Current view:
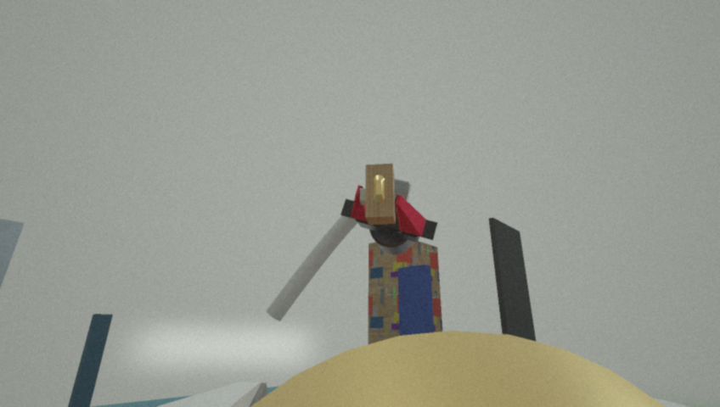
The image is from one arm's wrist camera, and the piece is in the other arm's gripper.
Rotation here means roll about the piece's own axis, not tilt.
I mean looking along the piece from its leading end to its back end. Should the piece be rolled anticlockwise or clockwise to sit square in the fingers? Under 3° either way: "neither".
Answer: Clockwise

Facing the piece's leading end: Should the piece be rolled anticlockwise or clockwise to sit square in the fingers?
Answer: Clockwise
